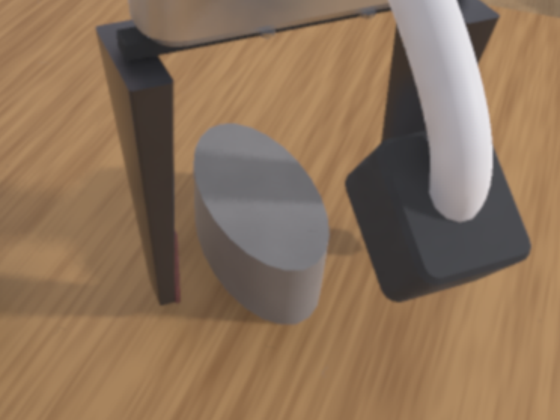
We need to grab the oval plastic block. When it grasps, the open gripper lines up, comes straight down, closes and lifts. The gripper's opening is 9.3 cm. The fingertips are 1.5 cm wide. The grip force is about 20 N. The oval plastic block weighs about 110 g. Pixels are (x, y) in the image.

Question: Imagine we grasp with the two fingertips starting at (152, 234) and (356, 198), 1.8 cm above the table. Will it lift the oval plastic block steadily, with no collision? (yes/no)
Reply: yes
